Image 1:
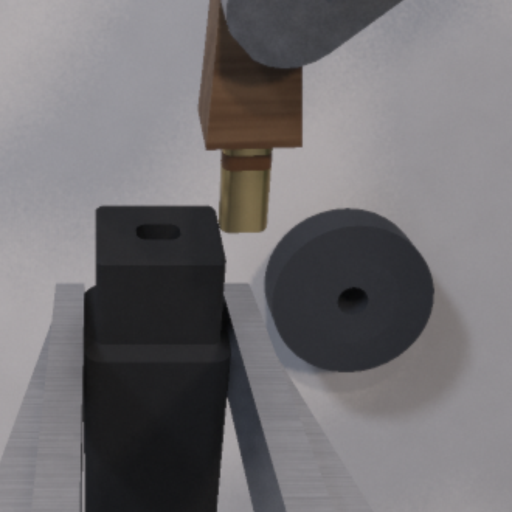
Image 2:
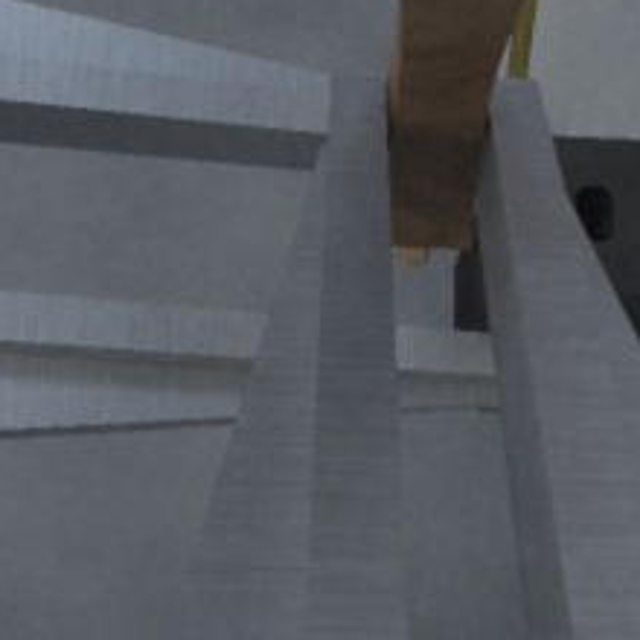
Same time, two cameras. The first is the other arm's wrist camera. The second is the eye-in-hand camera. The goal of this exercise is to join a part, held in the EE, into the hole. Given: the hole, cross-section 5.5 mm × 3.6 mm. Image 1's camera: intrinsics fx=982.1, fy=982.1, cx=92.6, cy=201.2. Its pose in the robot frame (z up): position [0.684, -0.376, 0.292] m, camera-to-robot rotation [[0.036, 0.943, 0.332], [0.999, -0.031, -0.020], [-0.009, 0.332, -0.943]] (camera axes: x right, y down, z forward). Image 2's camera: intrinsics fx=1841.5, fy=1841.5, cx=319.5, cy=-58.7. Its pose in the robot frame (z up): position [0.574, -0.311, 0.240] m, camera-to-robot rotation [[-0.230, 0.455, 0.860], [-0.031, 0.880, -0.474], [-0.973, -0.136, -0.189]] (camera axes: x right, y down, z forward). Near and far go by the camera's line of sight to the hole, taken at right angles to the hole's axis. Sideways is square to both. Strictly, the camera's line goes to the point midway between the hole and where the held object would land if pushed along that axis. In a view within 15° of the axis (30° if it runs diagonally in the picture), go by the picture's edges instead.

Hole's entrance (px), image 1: (158, 231)
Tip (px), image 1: (242, 225)
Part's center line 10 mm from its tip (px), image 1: (247, 138)
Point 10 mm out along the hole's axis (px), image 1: (161, 160)
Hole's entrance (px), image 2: (594, 213)
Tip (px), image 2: (411, 240)
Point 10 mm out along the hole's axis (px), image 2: (614, 179)
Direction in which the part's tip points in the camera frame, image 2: [-0.01, 0.47, 0.88]
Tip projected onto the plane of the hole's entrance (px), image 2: (399, 279)
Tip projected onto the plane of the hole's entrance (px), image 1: (233, 321)
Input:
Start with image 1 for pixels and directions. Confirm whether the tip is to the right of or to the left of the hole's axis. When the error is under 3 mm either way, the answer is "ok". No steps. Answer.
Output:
Right
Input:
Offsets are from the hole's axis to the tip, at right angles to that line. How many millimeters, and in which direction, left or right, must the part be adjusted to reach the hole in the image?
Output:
9 mm, left
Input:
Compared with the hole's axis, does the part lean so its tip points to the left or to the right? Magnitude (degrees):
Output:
2° right
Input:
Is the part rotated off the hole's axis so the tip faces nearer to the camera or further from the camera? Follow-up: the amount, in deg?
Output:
2° further
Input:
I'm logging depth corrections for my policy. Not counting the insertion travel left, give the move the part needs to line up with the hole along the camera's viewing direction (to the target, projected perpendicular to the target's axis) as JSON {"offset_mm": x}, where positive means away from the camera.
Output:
{"offset_mm": 17}
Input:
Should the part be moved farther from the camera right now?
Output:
Yes
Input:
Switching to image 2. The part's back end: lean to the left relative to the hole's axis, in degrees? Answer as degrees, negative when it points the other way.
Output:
3
